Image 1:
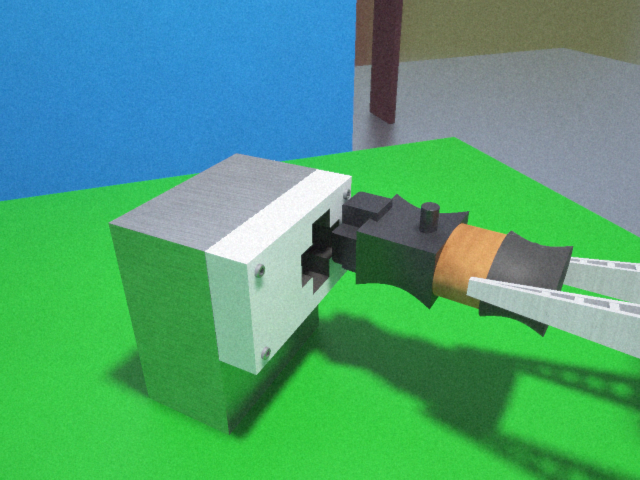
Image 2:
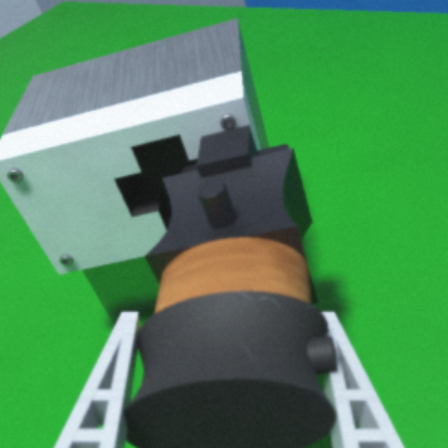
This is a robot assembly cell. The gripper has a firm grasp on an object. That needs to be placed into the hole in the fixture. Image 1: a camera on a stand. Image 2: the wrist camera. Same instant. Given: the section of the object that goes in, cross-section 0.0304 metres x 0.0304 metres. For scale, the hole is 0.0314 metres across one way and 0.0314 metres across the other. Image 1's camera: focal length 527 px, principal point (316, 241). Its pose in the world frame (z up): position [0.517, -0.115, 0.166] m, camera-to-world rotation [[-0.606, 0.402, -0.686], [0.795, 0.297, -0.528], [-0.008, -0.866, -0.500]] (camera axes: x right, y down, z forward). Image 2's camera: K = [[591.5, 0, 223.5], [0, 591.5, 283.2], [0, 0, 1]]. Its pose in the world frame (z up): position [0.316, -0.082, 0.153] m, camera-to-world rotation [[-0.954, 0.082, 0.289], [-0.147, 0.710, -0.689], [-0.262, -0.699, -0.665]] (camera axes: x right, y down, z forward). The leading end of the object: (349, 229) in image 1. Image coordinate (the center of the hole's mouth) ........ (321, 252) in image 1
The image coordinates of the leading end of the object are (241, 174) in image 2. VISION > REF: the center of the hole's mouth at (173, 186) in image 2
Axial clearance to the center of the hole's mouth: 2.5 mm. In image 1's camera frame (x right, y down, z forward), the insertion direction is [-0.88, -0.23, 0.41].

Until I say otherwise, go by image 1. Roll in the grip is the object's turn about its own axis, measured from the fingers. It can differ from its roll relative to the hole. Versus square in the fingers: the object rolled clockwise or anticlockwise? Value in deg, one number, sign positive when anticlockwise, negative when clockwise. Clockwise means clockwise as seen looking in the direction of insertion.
17
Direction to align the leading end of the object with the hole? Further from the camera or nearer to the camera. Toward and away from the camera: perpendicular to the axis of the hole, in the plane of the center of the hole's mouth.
nearer
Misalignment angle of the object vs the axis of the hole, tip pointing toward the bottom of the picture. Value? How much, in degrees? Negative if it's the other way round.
-2
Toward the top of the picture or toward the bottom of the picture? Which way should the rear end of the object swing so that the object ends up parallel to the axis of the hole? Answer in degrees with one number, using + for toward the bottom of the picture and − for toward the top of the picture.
-2
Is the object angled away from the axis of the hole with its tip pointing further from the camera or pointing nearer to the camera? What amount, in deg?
3° further
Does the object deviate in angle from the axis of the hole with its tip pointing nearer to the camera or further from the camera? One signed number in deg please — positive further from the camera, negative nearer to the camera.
3
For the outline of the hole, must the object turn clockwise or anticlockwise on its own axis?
clockwise
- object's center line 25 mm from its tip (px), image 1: (405, 246)
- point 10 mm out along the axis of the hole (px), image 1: (344, 258)
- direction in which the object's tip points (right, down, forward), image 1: [-0.85, -0.26, 0.46]
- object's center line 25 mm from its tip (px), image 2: (237, 230)
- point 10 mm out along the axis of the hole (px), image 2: (171, 206)
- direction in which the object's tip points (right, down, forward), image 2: [0.06, -0.70, 0.71]
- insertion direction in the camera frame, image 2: [-0.01, -0.69, 0.73]
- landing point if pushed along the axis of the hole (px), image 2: (240, 169)
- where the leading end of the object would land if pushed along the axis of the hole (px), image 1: (344, 228)
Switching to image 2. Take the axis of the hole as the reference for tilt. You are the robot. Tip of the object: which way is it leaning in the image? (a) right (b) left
a
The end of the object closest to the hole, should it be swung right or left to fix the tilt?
It should be swung left.
